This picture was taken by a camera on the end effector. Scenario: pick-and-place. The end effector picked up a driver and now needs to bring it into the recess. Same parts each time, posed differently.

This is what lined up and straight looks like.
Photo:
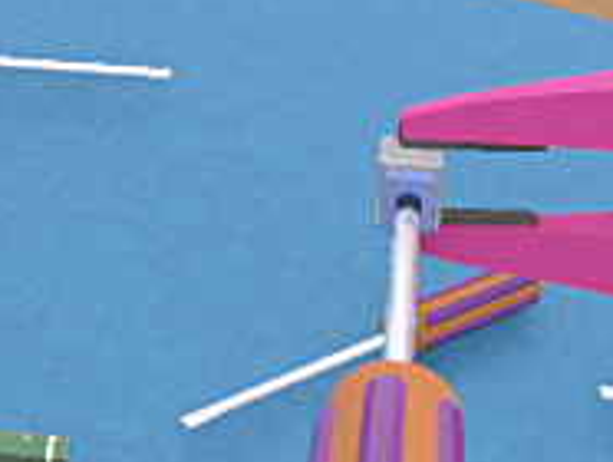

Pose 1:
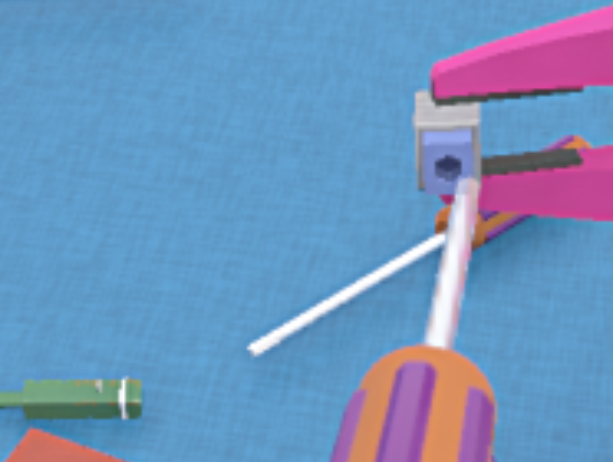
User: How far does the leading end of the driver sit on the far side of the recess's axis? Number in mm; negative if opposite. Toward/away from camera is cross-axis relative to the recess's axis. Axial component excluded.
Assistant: -0.4

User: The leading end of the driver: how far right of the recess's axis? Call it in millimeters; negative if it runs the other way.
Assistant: 3.3

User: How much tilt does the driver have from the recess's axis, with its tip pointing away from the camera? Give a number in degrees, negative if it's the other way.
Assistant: 4
